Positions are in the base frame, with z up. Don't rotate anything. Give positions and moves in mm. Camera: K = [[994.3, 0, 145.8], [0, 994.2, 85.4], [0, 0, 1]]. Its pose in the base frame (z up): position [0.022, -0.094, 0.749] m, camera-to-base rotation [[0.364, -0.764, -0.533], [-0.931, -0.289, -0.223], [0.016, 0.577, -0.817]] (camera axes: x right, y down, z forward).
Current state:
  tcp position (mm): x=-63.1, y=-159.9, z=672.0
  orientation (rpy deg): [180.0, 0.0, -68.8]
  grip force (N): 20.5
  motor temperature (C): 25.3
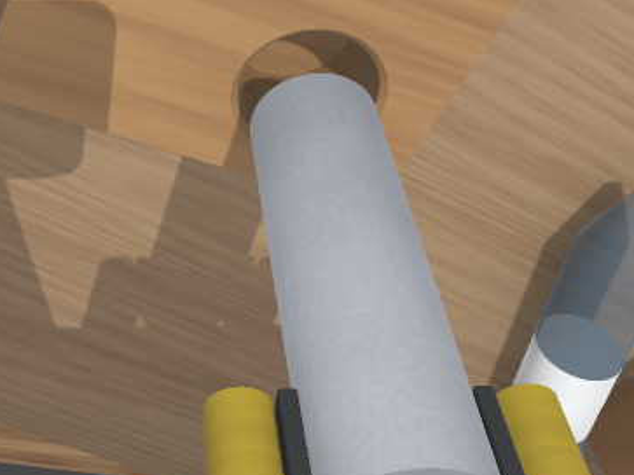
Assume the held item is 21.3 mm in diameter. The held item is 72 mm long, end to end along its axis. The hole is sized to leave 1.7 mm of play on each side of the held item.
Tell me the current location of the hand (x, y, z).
x=-63.1, y=-159.9, z=672.0

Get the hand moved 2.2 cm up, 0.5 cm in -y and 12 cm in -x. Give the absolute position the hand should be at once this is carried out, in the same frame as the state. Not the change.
x=-183.1, y=-164.9, z=694.0

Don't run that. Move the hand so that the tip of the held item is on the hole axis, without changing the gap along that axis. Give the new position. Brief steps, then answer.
Now at x=-63.1, y=-159.9, z=672.0
Move by x=1.3, y=0.3, z=0.0
x: -63.1 + 1.3 = -61.8
y: -159.9 + 0.3 = -159.6
z: 672.0 + 0.0 = 672.0
Answer: x=-61.8, y=-159.6, z=672.0
